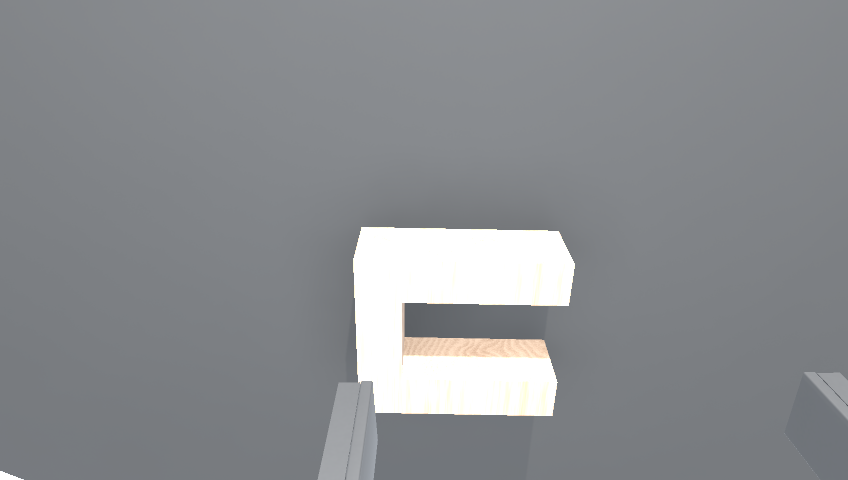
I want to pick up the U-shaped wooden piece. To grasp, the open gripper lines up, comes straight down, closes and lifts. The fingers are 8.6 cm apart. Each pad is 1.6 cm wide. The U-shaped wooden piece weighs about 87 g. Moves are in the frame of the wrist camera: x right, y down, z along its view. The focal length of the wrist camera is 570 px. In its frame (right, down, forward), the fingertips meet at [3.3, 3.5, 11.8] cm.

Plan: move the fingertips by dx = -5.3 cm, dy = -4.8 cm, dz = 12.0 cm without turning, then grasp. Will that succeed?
No.

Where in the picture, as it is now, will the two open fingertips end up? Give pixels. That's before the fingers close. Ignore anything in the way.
[274, 210] and [479, 205]

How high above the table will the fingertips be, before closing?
1.8 cm

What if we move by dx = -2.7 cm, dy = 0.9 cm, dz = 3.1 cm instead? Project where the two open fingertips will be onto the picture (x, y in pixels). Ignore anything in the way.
[281, 408] and [610, 402]

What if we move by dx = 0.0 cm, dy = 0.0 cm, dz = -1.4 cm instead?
[369, 432] and [841, 423]

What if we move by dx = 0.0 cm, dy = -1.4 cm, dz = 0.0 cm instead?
[375, 343] and [792, 334]

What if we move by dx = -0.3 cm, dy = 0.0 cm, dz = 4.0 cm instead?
[377, 367] and [689, 361]

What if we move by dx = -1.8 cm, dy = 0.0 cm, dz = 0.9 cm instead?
[297, 398] and [682, 390]
